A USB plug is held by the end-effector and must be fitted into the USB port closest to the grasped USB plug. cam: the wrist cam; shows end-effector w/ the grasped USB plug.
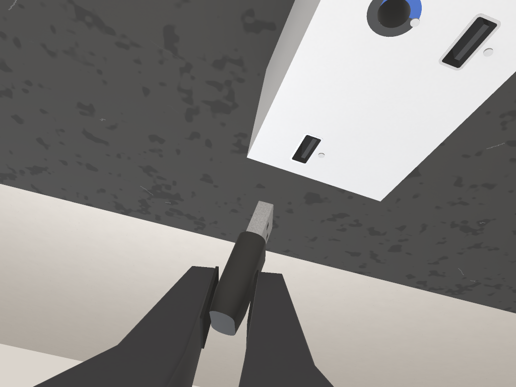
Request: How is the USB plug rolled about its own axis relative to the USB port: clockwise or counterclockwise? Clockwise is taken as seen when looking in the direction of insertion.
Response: counterclockwise

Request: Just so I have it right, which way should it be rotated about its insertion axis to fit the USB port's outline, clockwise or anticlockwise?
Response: Clockwise

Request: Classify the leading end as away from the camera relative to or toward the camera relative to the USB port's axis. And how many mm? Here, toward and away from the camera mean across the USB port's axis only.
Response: away, 7.2 mm

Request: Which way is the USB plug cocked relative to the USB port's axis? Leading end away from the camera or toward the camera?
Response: away

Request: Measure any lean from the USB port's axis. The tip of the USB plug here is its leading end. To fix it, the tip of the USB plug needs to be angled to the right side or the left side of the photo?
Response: It needs to be angled to the left side.

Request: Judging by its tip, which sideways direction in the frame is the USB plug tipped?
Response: Right

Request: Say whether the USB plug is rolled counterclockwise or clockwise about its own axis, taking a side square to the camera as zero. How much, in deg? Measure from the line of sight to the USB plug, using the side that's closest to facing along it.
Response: counterclockwise, 12 deg
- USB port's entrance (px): (305, 149)
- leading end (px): (265, 214)
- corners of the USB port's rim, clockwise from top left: (306, 134), (321, 139), (305, 163), (291, 159)
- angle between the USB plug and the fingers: 28 deg
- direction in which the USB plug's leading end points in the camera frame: [0.32, -0.73, 0.61]
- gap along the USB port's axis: 21.4 mm
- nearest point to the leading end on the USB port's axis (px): (299, 205)
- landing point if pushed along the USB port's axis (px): (274, 160)
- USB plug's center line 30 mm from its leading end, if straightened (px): (249, 311)
